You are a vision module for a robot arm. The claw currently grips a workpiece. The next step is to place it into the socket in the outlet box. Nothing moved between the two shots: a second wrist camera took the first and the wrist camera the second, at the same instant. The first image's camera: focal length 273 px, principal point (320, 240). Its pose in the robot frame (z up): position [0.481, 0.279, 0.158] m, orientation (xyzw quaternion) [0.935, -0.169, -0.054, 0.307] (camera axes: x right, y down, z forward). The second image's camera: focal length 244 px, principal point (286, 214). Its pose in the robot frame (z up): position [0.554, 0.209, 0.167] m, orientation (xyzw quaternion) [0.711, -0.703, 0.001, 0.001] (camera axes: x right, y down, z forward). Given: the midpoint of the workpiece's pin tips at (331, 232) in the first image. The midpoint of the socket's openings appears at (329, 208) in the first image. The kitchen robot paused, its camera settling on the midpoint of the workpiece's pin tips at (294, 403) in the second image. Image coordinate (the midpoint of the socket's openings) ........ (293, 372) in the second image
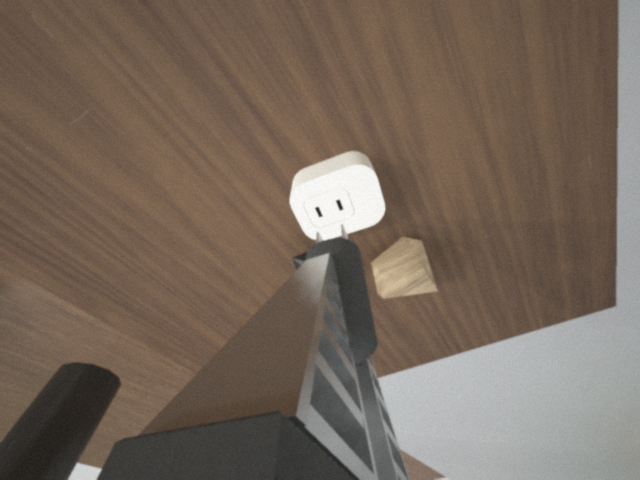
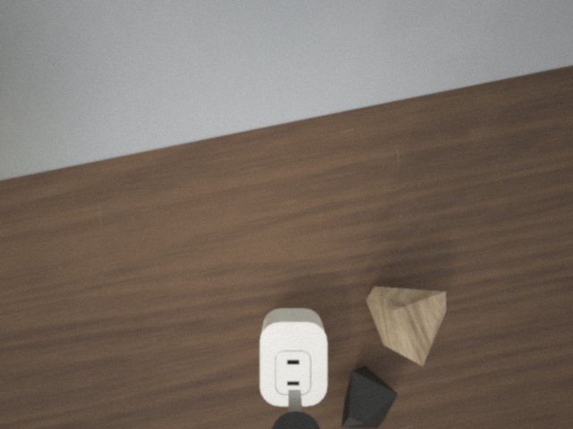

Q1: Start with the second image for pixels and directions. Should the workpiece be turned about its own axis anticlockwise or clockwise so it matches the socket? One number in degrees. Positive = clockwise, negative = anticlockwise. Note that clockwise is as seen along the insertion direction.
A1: 0
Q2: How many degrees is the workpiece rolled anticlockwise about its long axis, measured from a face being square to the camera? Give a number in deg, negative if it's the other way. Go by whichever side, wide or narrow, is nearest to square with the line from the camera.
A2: -2
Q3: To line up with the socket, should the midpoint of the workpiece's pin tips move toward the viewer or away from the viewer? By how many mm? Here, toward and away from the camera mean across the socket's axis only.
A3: 0.6 mm away
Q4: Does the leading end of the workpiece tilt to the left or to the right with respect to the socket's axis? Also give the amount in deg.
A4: 0°
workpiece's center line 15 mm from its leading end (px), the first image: (332, 250)
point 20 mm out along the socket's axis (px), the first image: (330, 228)
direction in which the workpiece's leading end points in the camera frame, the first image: [0.00, -0.59, 0.81]
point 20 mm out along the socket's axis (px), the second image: (294, 398)
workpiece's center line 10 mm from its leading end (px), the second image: (295, 420)
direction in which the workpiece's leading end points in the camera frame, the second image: [0.00, 0.00, 1.00]
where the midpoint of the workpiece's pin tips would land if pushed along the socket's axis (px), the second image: (292, 371)
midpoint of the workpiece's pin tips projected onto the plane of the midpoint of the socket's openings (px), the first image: (330, 208)
